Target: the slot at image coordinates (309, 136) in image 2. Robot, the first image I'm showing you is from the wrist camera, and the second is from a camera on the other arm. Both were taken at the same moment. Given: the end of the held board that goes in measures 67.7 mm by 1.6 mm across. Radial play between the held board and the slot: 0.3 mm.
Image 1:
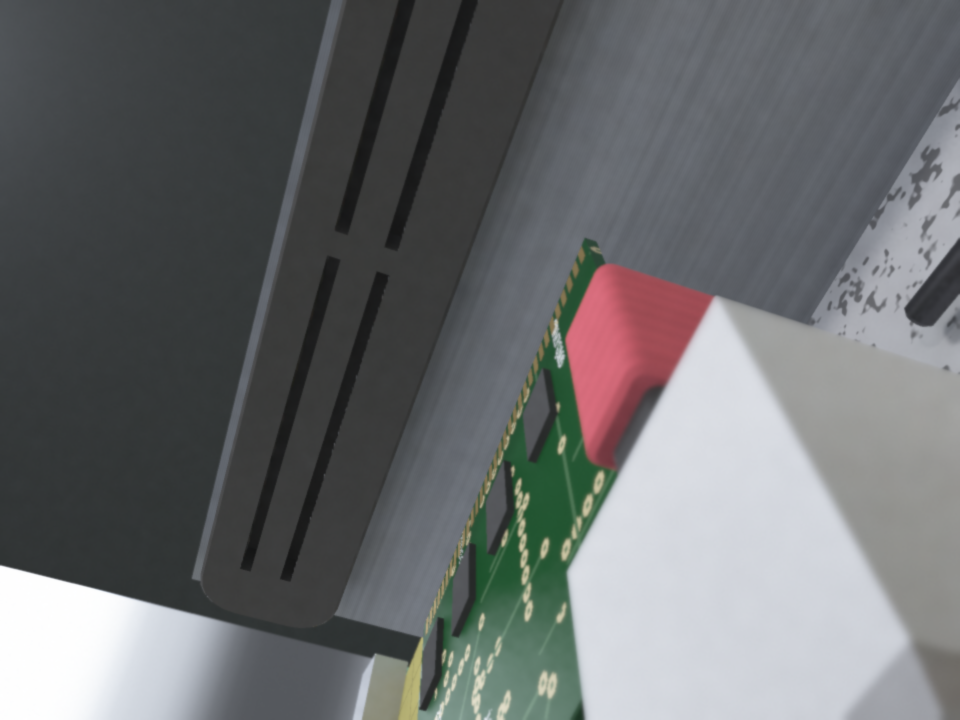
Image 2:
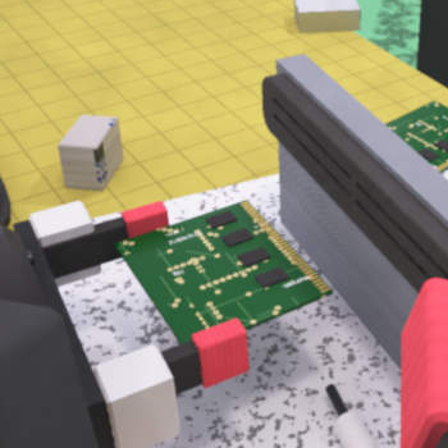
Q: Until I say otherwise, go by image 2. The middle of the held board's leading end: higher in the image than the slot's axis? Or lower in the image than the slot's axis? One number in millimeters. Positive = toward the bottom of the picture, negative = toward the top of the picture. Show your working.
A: Leading end at [287, 243], slot at [309, 136]
Gap along the axis ≈ 21.0 mm
Pushed straight in, it lands at [335, 227]
Its miss has a component of 95.3 px toward the bottom of the picture
Scale that way ≈ 2.5 px/mm
Offset = 95.3 / 2.5 = 38.1 mm
Final answer: +38.1
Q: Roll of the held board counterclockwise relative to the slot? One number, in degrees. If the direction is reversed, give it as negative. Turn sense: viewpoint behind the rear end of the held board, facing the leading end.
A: 0
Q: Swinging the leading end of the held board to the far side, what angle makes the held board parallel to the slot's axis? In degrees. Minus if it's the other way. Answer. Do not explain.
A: -3
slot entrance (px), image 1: [284, 431]
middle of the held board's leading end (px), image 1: [499, 455]
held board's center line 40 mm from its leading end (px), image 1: [511, 678]
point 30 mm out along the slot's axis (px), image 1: [237, 555]
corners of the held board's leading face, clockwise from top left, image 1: [580, 246], [592, 250], [436, 620], [426, 618]
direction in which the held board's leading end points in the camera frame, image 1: [-0.01, -0.45, 0.89]
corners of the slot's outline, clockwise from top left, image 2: [274, 98], [349, 174], [349, 179], [274, 102]
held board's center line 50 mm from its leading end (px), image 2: [163, 289]
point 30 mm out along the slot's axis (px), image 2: [238, 154]
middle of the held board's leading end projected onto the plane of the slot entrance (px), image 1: [499, 378]
